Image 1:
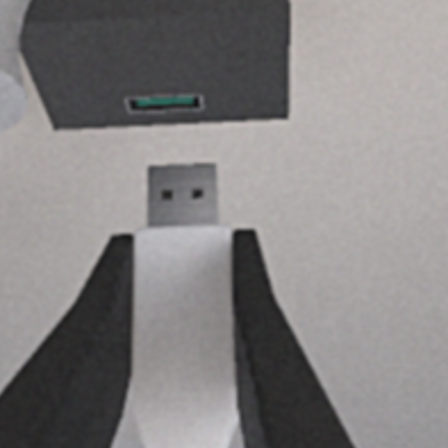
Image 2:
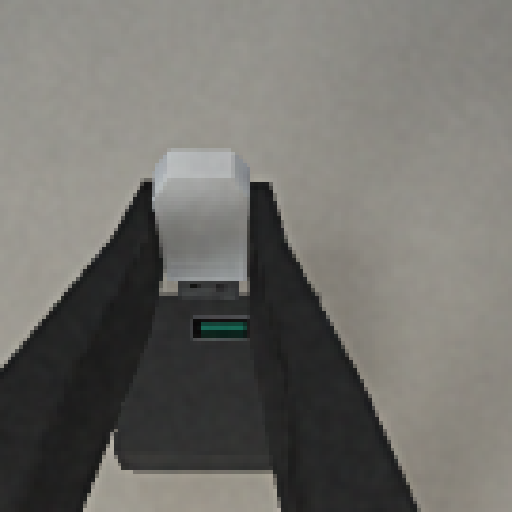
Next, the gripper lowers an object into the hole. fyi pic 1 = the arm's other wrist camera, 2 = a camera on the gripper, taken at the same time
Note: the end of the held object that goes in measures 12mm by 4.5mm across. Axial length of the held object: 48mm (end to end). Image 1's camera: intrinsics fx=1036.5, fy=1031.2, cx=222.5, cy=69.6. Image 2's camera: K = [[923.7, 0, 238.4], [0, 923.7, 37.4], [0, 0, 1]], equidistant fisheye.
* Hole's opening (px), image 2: [222, 329]
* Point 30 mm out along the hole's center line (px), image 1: [165, 269]
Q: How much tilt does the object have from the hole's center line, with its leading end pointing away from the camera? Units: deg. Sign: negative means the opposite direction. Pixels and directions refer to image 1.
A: 0.0
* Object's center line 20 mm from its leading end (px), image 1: [184, 280]
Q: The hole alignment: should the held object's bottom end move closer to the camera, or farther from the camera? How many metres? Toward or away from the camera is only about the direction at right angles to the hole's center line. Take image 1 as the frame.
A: 0.004 m closer
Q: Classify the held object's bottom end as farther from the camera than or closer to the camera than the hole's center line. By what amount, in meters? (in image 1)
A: 0.004 m farther
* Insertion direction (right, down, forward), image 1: [-0.03, -0.87, 0.50]
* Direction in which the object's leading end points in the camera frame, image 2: [0.00, 0.65, 0.76]
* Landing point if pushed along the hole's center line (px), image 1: [182, 114]
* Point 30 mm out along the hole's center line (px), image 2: [220, 266]
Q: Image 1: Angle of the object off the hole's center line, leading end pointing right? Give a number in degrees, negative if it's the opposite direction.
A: 0.0
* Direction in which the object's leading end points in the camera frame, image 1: [-0.03, -0.87, 0.50]
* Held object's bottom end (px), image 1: [183, 168]
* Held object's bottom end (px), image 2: [208, 289]
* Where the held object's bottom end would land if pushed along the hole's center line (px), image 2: [210, 309]
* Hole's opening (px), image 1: [164, 103]
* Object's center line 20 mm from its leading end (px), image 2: [205, 243]
